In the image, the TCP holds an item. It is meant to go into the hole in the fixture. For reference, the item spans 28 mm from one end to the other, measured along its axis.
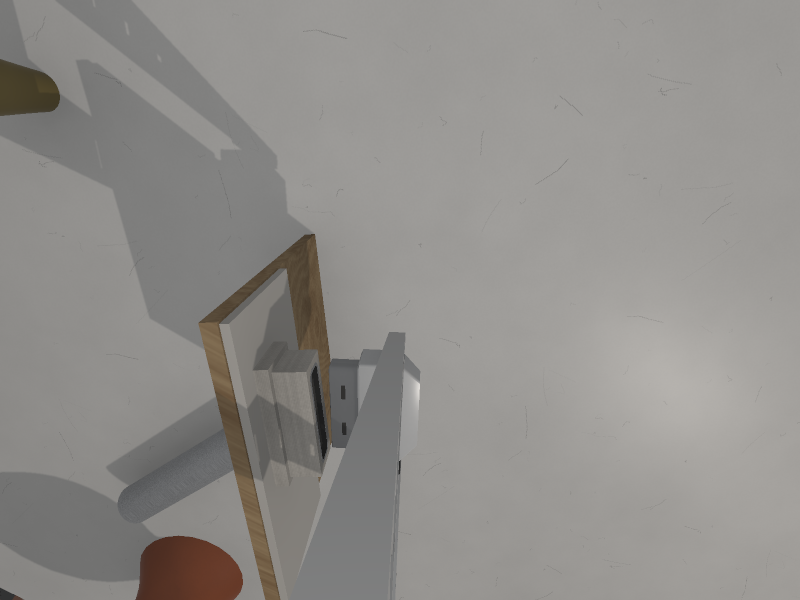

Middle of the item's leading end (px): (332, 404)
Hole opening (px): (319, 413)
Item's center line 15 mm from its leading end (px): (378, 406)
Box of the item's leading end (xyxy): [328, 358, 335, 447]
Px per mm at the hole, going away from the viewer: 0.8
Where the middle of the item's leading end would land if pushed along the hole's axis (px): (322, 404)
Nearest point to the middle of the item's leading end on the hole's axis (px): (329, 413)
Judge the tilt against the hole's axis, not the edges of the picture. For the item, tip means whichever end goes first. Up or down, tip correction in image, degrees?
Down 3°
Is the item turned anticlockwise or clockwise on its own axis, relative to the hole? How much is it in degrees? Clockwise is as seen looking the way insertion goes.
0 degrees
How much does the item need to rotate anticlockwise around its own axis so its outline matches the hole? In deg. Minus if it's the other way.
0
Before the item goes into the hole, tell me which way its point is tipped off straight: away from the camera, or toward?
Toward
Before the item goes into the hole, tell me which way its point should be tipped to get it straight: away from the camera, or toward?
Away
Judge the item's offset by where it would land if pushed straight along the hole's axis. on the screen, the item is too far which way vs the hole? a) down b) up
b
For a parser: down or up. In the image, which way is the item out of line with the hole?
up
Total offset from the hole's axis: 4.5 mm
